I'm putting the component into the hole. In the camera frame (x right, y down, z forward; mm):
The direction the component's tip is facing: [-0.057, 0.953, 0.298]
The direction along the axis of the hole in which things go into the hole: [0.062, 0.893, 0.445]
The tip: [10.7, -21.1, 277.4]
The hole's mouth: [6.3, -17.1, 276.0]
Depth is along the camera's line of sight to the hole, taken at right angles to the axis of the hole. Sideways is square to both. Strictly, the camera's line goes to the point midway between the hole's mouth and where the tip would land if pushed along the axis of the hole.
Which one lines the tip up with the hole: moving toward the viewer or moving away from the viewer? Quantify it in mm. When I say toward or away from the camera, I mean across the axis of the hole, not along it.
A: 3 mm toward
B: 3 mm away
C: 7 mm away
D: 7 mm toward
A
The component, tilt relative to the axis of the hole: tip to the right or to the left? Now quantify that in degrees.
Left, 7 degrees
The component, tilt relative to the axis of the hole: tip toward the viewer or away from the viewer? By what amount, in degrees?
Toward, 9 degrees
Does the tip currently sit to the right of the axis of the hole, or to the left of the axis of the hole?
Right
